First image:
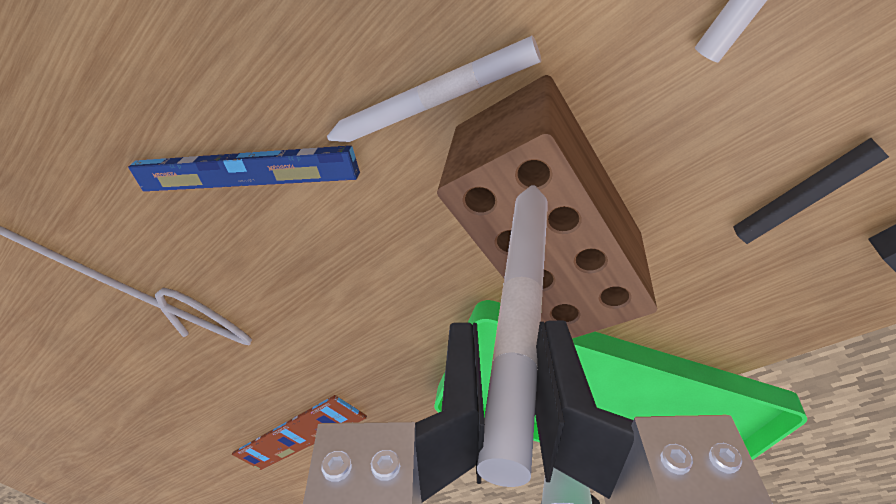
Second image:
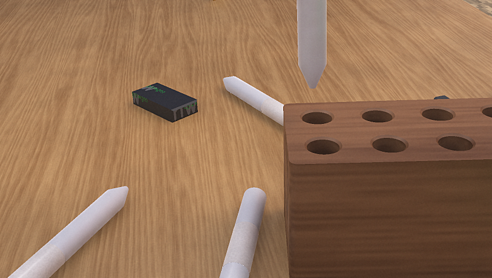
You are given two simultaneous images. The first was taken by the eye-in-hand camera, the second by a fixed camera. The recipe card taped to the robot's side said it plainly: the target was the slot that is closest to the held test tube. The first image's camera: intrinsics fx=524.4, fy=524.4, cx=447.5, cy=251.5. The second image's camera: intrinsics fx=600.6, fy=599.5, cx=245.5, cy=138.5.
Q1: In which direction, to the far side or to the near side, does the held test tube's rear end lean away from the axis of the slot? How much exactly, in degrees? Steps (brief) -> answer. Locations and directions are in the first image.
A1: If it were straight, the held test tube would be seen about 33° from end-on
It's seen about 32° from end-on
Its rear end leans 33 - 32 = 1° to the near side, so its tip points to the far side
Final answer: near side, 1 degree

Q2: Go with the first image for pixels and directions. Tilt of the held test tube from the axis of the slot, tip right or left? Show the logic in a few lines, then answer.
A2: Tip at [533, 188]
50 mm back along its center line: [522, 290]
If it were straight, that would be at [528, 293]
The difference has a component of 6.1 px left
At about 3.85 px/mm, that's 6.1 / 3.85 = 1.6 mm
Its rear end leans asin(1.6 / 50) = 2° that way, so its tip points right
Final answer: right

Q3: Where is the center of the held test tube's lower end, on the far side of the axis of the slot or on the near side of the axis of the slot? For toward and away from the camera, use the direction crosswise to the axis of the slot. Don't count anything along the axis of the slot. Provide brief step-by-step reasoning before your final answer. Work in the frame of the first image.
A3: The first image: tip at [533, 188], slot at [533, 175]
The second image: tip at [312, 87], slot at [317, 116]
Let g be the gap along the axis, d the offset away from the first image's camera, and s the offset to the right in the first image
s ≈ 0.0 mm
In the first image it looks 4.4 mm out along the axis: 0.53 g + 0.85 d = 4.4
In the second image it looks 10.9 mm out along the axis: 0.9 g - 0.19 d + 0.4 s = 10.9
Solving: g = 11.7 mm, d = -2.1 mm
Final answer: near side
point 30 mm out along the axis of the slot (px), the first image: [531, 226]
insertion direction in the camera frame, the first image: [0.15, -0.64, 0.75]
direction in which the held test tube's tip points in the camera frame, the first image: [0.18, -0.63, 0.76]
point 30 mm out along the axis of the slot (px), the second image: [318, 41]
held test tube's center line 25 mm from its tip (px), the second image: [311, 22]
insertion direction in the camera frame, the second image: [0.04, 0.88, 0.47]
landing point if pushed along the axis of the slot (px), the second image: [312, 115]
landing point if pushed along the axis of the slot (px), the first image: [533, 170]

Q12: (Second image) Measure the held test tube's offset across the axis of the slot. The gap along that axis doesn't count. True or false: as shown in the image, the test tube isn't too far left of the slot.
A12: False

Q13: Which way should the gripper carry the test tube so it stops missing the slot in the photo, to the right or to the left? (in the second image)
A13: It should carry it to the right.
